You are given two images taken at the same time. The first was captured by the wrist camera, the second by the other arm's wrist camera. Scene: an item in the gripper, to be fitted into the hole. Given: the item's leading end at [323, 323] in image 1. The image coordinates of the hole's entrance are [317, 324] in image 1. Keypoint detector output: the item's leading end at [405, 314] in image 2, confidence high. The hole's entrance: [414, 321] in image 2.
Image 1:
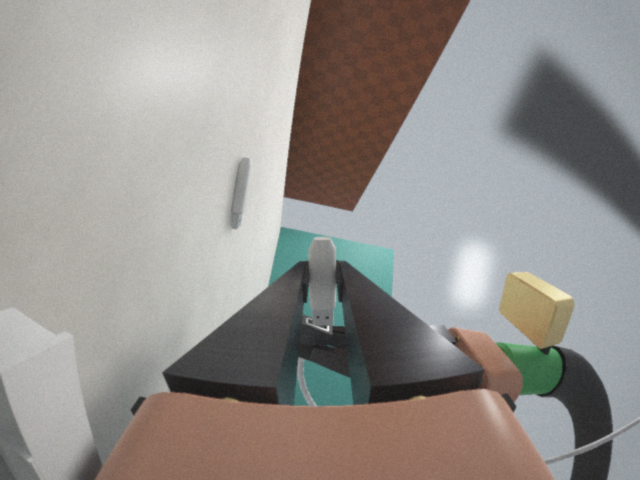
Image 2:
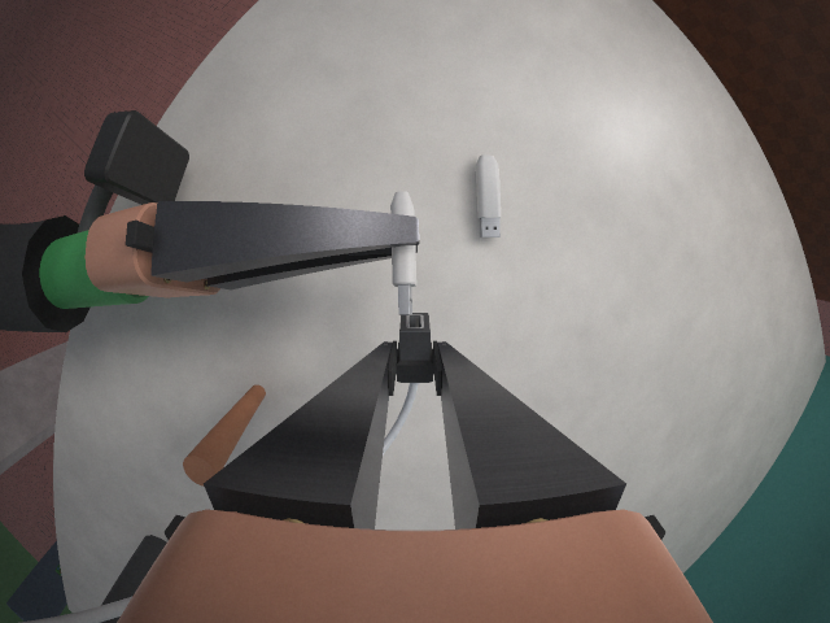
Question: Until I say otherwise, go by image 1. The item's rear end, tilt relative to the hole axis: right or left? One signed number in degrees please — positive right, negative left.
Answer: -22
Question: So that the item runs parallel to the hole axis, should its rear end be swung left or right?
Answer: Right
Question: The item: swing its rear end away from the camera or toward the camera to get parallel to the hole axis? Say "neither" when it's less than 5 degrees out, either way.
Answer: Away
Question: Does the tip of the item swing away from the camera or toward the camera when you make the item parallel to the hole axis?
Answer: Toward
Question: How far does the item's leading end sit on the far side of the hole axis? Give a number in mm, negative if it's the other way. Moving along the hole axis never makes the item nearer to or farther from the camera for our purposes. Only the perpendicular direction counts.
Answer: -3.2
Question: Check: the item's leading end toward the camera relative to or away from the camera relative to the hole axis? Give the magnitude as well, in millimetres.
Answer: Toward, 3.2 mm
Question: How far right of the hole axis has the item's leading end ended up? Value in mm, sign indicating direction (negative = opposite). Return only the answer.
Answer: 2.7
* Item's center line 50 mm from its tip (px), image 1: [322, 240]
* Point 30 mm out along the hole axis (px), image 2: [414, 250]
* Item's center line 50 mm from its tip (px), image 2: [402, 197]
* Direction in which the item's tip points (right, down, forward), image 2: [0.03, 1.00, -0.02]
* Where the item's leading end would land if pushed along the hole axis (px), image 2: [406, 323]
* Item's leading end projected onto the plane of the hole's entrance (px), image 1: [320, 328]
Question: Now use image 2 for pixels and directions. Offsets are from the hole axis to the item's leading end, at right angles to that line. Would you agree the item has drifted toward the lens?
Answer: Yes
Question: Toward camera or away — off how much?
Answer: 2.0 mm toward the camera.
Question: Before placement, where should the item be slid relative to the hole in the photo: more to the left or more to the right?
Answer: It should be slid more to the right.
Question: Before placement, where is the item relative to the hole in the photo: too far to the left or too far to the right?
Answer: It's too far to the left.
